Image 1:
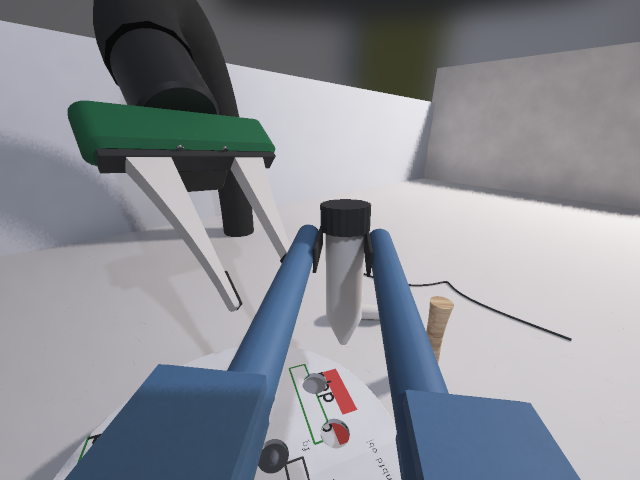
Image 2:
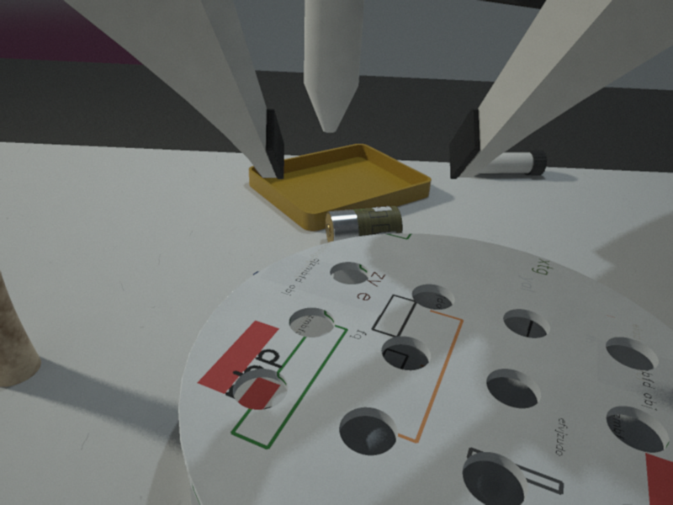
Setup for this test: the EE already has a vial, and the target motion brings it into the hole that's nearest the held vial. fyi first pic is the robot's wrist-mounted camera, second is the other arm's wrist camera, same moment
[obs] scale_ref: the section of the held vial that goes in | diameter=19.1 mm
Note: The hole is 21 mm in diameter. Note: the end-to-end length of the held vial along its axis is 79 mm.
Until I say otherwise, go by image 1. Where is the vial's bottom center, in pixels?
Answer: [343, 342]
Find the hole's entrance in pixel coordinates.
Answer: [335, 432]
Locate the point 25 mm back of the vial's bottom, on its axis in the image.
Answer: [343, 304]
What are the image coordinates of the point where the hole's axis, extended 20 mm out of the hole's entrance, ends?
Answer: [336, 413]
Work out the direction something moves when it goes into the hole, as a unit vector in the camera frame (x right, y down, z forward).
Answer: [-0.03, 0.92, 0.38]
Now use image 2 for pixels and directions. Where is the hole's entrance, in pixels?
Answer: [312, 321]
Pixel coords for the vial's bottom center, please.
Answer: [329, 130]
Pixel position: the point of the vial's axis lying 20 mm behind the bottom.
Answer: [331, 75]
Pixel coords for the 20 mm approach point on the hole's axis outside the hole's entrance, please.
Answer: [312, 285]
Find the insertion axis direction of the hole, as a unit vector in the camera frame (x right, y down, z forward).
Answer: [-0.04, 0.85, 0.53]
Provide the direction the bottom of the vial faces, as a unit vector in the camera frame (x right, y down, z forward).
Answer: [-0.05, 0.82, 0.58]
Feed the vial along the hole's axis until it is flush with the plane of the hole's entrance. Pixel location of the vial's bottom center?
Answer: [322, 315]
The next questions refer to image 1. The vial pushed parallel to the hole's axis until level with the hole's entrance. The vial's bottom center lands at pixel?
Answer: [335, 442]
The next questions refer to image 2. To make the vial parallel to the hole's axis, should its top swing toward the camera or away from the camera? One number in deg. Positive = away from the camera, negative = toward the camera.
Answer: 3
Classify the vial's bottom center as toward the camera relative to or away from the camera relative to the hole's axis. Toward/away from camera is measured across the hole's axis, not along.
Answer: Away
